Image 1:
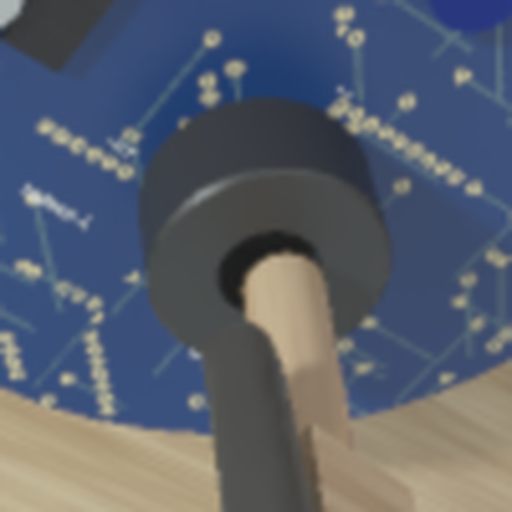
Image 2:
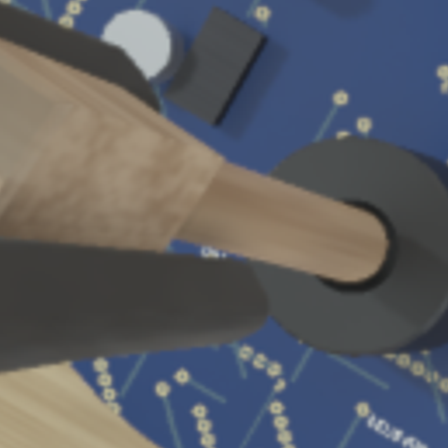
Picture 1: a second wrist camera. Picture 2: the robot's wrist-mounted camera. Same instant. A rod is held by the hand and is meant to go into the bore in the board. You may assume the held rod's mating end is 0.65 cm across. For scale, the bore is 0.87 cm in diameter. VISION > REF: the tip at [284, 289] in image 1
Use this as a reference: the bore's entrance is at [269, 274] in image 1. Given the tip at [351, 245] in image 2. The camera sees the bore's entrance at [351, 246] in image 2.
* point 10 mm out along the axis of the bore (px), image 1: [285, 352]
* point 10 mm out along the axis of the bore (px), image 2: [294, 239]
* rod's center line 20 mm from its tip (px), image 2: [206, 201]
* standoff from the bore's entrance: 2.0 mm
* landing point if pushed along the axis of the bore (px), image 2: [361, 246]
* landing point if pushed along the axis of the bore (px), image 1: [281, 274]

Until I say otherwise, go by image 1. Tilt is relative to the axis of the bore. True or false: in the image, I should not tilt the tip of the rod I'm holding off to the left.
False

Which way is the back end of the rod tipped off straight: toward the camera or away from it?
The back end is tipped toward the camera.
